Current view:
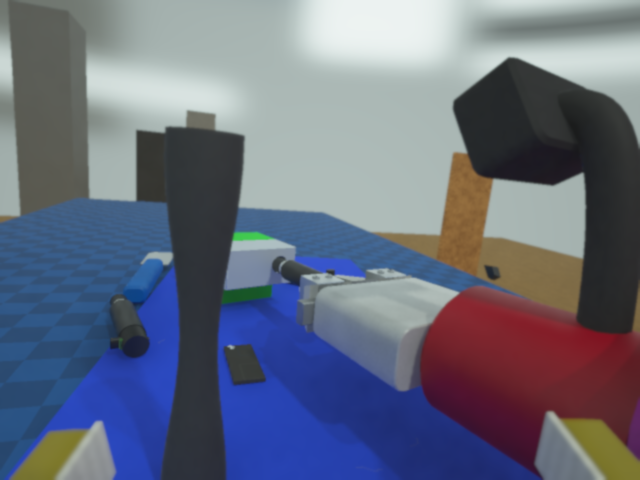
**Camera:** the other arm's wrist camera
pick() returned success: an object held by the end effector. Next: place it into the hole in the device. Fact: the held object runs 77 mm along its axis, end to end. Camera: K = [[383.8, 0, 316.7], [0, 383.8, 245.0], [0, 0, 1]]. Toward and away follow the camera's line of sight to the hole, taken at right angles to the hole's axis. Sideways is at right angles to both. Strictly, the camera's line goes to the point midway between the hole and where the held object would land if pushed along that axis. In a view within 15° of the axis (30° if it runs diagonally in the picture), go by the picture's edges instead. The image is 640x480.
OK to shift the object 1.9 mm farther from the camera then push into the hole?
Not yet. Swing the object's rear end 4 degrees farther from the camera, pivoting on its tip. Then make that move, and push it straight in.
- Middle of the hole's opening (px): [279, 264]
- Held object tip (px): [278, 264]
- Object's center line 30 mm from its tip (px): [297, 273]
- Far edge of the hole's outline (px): [285, 267]
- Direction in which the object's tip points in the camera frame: [-0.54, -0.18, 0.82]
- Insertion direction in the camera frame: [-0.60, -0.21, 0.77]
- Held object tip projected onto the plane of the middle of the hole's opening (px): [277, 264]
